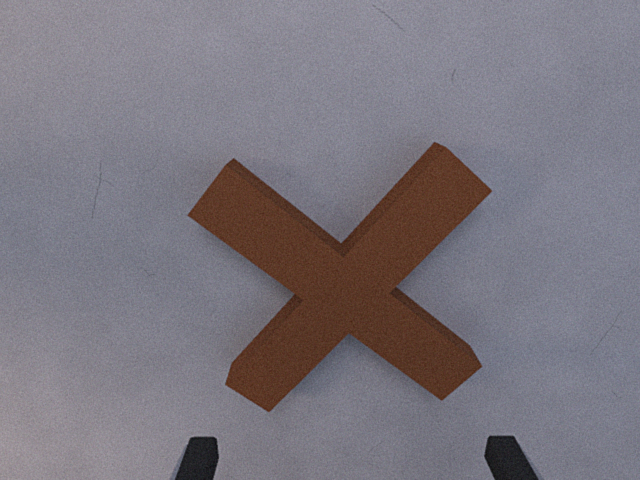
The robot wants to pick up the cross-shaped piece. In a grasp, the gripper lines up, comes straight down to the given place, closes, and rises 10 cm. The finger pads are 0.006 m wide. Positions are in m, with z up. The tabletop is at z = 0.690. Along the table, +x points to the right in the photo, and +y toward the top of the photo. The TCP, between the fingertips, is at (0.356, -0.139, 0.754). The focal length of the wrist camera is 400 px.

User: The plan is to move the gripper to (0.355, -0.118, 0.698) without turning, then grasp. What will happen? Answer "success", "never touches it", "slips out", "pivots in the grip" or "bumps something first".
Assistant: success

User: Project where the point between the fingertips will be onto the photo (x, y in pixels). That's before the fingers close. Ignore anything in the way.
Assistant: (339, 288)

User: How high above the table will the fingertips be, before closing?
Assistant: 0.008 m
